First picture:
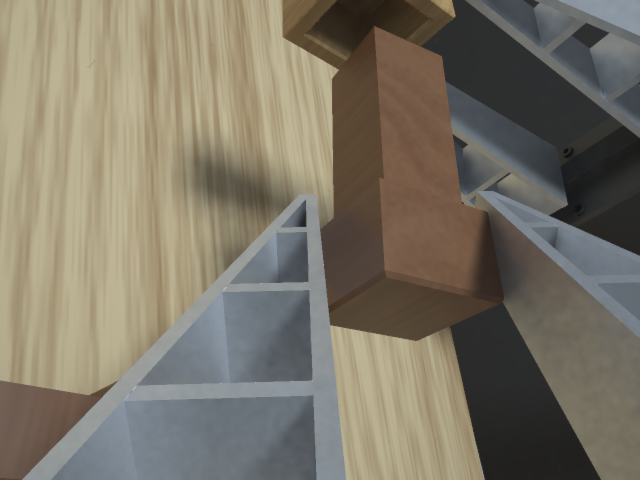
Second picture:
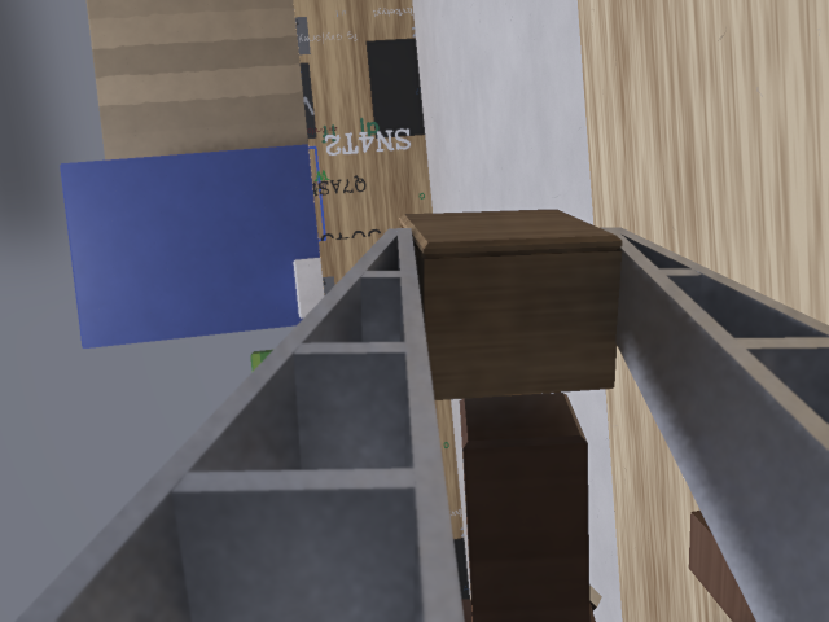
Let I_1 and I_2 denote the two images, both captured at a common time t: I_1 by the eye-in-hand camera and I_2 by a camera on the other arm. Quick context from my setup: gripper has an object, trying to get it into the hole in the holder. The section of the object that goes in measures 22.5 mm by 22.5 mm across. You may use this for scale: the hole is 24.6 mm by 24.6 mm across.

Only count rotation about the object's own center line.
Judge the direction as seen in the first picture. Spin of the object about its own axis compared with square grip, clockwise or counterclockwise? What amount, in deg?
Clockwise, 28°

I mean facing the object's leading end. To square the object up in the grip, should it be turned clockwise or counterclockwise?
Clockwise

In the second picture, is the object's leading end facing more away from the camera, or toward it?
Toward

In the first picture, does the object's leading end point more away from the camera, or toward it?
Away
